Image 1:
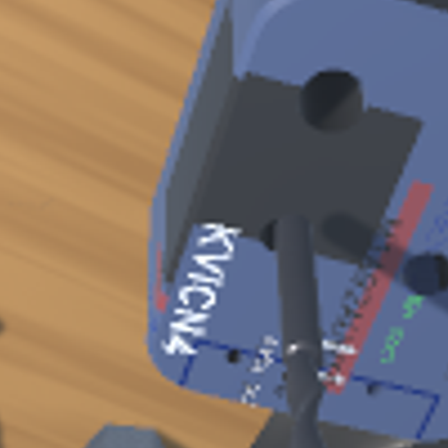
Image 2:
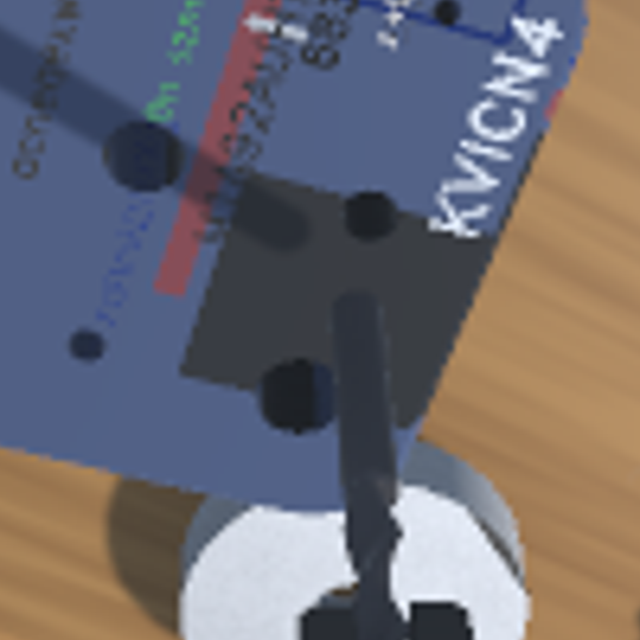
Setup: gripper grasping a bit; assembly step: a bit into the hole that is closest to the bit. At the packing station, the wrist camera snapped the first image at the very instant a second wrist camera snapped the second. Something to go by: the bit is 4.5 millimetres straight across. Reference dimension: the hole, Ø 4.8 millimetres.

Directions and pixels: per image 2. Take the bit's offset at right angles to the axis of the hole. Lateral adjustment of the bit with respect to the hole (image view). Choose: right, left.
Right
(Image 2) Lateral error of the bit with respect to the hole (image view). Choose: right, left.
Left
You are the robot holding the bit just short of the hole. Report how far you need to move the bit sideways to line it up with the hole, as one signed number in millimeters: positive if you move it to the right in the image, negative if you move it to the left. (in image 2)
+2 mm
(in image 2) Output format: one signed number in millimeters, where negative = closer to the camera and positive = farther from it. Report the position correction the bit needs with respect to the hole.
-5
